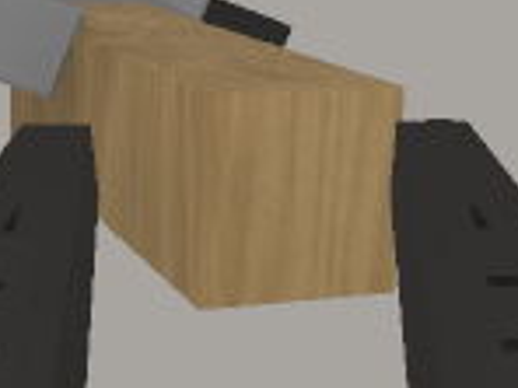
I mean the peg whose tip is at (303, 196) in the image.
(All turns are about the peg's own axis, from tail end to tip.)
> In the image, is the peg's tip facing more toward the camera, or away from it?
Toward
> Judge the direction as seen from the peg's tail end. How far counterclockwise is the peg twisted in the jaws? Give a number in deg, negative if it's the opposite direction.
-20
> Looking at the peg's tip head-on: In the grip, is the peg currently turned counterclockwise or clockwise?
Counterclockwise
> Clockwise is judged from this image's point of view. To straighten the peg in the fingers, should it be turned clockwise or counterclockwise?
Clockwise
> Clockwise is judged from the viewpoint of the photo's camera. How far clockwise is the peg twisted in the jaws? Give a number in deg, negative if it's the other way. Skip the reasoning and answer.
-20
